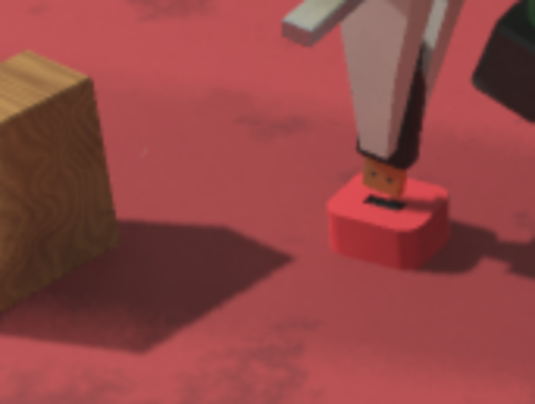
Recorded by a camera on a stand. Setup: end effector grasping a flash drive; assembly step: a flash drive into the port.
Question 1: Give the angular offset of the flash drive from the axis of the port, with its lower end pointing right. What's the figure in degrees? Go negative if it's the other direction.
-8.6

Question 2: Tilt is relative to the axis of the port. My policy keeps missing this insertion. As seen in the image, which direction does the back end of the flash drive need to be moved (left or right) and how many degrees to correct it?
Left, 8.6 degrees

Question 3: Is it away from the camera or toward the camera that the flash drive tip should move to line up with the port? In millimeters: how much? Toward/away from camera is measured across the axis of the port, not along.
Toward, 0.1 mm

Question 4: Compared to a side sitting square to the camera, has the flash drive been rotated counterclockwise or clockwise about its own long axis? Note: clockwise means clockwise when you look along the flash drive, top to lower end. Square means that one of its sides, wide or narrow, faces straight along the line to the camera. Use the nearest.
Clockwise

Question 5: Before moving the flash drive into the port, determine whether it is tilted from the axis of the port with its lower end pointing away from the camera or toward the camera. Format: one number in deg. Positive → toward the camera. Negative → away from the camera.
-4.6

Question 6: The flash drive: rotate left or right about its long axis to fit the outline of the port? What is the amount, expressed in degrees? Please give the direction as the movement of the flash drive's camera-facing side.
Hard to tell from this view: probably between 8.0 degrees left and 26.0 degrees right. A closer look or another angle would help.

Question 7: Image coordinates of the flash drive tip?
(383, 188)

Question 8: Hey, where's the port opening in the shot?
(384, 203)

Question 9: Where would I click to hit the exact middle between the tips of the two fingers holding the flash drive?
(391, 138)

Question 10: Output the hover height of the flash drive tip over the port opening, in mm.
4.9 mm

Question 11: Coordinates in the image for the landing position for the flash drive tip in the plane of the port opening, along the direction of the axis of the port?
(384, 203)
